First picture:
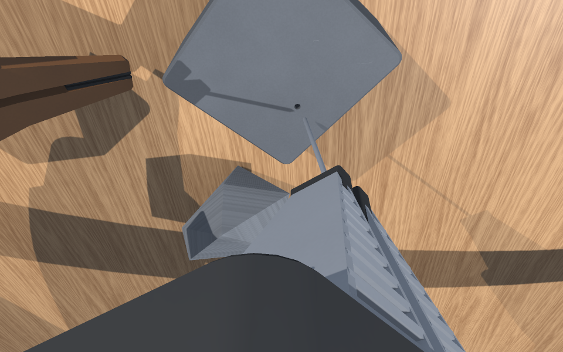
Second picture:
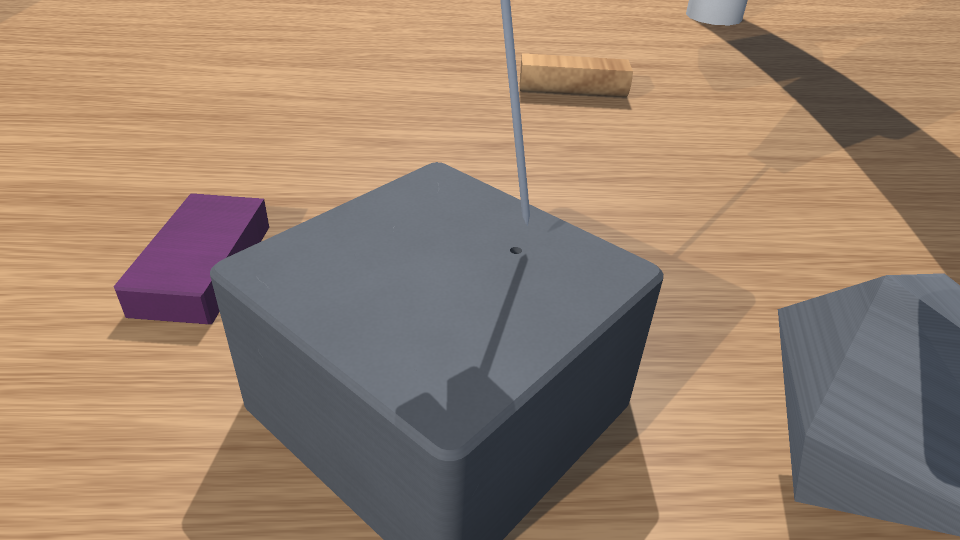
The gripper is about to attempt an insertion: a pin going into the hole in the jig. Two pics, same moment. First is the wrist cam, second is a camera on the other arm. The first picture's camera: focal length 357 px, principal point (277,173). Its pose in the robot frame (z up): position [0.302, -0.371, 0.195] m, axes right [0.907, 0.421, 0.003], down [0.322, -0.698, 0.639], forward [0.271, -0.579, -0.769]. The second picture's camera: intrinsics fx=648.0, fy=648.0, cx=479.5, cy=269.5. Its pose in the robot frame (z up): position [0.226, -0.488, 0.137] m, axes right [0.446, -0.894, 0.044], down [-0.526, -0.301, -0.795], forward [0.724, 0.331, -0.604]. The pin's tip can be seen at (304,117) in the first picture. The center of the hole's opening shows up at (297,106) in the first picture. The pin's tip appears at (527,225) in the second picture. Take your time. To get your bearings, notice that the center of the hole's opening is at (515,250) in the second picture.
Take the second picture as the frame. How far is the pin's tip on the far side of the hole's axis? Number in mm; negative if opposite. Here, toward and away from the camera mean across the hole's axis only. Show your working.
The second picture: tip at (527,225), hole at (515,250)
The first picture: tip at (304,117), hole at (297,106)
Let g be the gap along the axis, d the offset away from the second picture's camera, and s the offset to the right in the second picture
s ≈ 2.1 mm
In the second picture it looks 6.2 mm out along the axis: 0.82 g + 0.58 d = 6.2
In the first picture it looks 2.6 mm across the axis (right is positive): 0.98 d - 0.2 s = 2.6
Solving: g = 5.4 mm, d = 3.1 mm
Answer: 3.1

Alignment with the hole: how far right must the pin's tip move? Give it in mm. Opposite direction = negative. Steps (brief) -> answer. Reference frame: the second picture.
Tip at (527,225), hole at (515,250)
Gap along the axis ≈ 5.5 mm
Pushed straight in, it lands at (525,244)
Its miss has a component of 8.5 px right
Scale that way ≈ 4.08 px/mm
Offset = 8.5 / 4.08 = 2.1 mm
Answer: -2.1

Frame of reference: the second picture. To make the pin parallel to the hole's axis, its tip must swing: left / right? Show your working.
Tip at (527,225)
50 mm back along its center line: (506,8)
If it were straight, that would be at (549,11)
The difference has a component of 44.0 px left
At about 5.06 px/mm, that's 44.0 / 5.06 = 8.7 mm
Its tail end leans asin(8.7 / 50) = 10° that way, so its tip points right
Answer: Left

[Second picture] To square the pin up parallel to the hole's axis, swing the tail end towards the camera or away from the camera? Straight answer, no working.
Towards
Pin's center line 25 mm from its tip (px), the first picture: (312,139)
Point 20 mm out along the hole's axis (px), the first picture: (299,130)
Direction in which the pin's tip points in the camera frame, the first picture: [-0.07, -0.50, 0.86]
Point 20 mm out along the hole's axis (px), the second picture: (522,178)
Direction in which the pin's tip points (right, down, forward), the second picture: [0.12, 0.83, 0.54]
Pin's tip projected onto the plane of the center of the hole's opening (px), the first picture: (303,111)

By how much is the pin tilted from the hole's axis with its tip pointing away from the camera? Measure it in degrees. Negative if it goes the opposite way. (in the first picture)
9

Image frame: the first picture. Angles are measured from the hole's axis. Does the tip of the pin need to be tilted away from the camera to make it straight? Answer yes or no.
no
